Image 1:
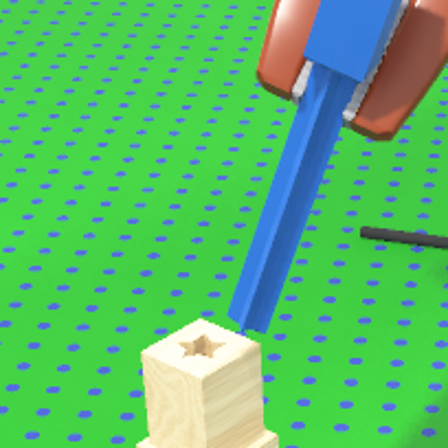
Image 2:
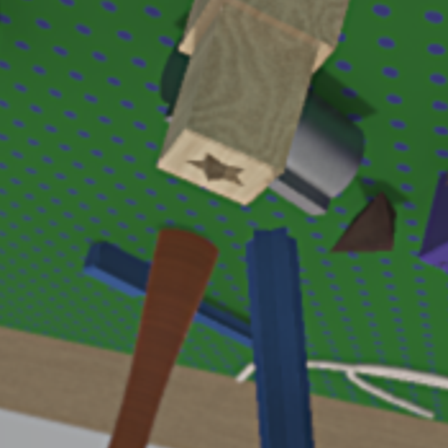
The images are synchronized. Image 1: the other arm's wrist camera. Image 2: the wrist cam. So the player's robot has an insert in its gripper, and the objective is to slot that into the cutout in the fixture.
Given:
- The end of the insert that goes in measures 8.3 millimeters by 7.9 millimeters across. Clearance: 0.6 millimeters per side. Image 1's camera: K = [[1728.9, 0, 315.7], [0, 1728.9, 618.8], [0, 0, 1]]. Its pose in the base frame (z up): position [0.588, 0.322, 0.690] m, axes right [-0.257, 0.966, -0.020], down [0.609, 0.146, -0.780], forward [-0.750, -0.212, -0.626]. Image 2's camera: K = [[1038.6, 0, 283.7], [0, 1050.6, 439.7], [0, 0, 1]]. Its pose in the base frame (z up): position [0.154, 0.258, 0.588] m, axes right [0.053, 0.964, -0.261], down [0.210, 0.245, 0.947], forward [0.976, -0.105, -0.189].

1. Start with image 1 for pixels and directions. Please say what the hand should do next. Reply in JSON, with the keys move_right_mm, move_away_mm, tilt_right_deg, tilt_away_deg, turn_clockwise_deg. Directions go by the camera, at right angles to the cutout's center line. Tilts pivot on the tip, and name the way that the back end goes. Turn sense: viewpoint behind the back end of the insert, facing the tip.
{"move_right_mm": -9.4, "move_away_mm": 5.5, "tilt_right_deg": -19, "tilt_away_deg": 6, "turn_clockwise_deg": 23}
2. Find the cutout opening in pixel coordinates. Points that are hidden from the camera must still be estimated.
[200, 346]
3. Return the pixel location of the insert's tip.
[247, 323]
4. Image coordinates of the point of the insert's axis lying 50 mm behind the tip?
[329, 91]
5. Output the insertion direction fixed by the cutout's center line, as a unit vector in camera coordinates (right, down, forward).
[0.02, 0.78, 0.63]
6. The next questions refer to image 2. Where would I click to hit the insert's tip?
[270, 234]
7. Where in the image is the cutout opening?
[217, 170]
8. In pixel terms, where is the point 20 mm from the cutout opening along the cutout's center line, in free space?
[182, 287]
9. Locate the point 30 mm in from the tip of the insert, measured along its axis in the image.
[285, 419]
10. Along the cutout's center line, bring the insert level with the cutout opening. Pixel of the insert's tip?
[282, 191]
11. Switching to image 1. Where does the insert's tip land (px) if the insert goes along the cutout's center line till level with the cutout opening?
[249, 357]
